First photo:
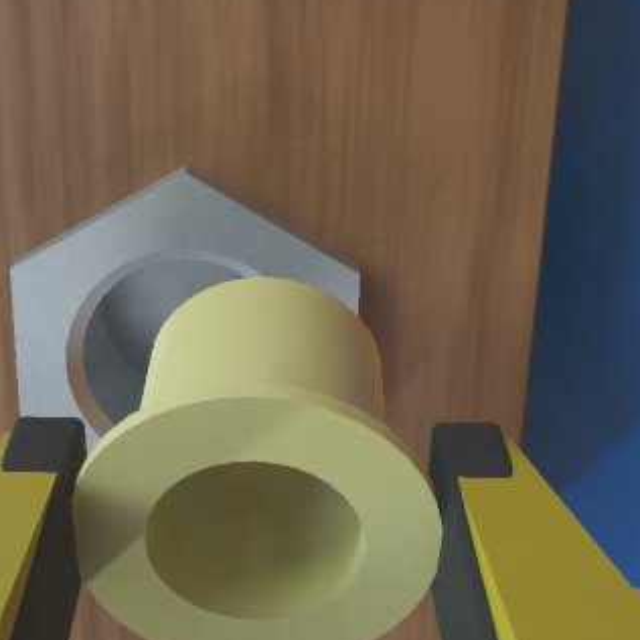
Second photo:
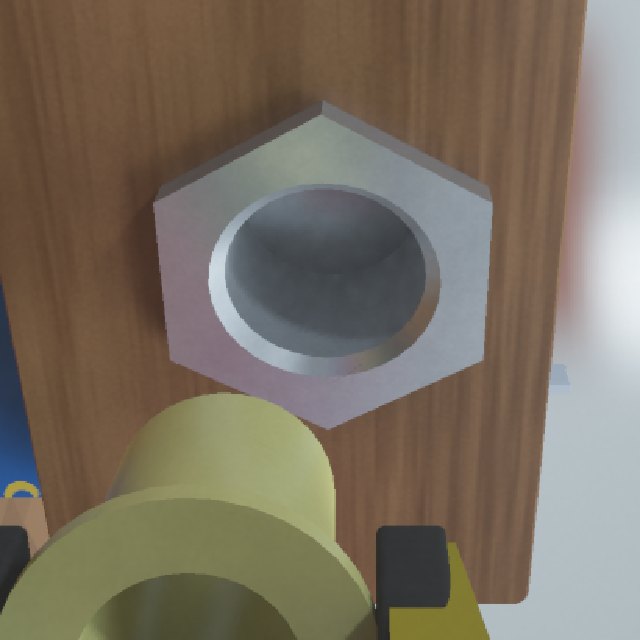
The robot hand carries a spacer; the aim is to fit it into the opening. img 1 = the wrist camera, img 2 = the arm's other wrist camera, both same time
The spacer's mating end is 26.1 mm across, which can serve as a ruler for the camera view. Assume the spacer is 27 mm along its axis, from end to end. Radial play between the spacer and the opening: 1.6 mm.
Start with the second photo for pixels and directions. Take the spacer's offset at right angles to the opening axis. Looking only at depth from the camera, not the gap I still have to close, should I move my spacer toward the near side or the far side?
Toward the near side.
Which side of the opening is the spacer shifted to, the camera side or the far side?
The far side, 12 mm.
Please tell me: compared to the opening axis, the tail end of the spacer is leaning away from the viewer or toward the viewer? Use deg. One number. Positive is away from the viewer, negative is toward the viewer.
-14
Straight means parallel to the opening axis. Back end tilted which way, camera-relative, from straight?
Toward the camera.
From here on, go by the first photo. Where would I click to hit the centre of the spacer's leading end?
[265, 375]
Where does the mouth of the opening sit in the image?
[186, 365]
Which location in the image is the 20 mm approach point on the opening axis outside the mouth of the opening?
[176, 427]
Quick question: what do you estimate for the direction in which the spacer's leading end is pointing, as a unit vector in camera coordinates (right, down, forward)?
[0.02, -0.58, 0.82]
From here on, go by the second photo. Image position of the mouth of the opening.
[324, 285]
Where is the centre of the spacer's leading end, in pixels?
[225, 494]
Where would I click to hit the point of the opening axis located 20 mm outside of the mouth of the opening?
[317, 382]
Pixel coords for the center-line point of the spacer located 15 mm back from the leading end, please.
[207, 584]
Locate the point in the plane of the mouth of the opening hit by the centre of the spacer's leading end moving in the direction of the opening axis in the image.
[253, 342]
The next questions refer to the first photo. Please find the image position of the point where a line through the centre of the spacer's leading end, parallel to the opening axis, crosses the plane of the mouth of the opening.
[266, 296]
